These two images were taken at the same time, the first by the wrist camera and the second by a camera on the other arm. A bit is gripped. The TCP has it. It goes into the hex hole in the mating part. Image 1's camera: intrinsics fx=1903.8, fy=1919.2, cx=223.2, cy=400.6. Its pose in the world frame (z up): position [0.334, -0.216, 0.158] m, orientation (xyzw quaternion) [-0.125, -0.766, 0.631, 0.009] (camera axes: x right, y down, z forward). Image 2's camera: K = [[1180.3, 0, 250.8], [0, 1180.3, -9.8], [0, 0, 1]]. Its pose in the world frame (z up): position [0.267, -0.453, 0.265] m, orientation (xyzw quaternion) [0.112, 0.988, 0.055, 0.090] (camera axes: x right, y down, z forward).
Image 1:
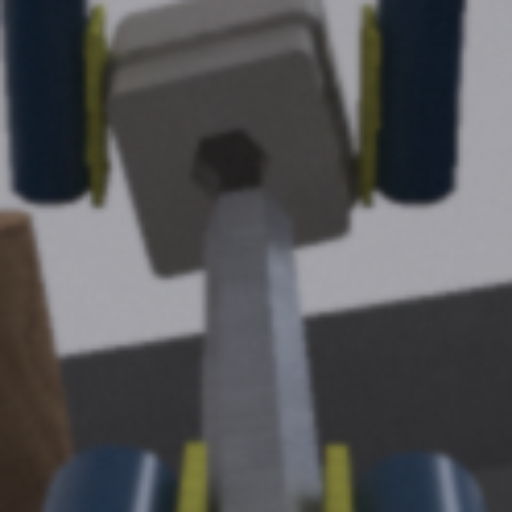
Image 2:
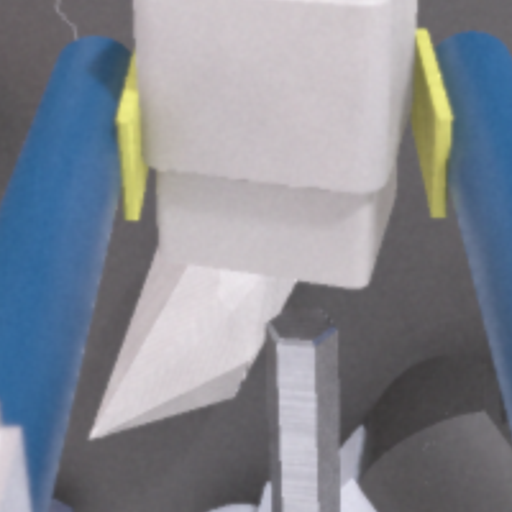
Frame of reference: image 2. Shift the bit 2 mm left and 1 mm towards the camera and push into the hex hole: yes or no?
No. Twist the bit 4° counterclockwise, as seen from its tail end. Then make that move, and guide it straight in.
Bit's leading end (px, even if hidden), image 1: (247, 224)
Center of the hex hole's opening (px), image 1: (229, 167)
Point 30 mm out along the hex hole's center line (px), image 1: (222, 266)
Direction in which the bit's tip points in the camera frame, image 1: [0.00, -0.39, 0.92]
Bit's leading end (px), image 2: (300, 323)
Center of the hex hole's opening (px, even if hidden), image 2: (282, 222)
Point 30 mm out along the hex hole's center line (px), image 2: (282, 443)
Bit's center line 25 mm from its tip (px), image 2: (305, 499)
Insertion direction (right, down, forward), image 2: [-0.01, -0.94, -0.34]
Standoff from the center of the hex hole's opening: 14 mm
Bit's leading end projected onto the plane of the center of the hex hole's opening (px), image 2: (301, 215)
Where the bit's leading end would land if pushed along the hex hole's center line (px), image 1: (249, 181)
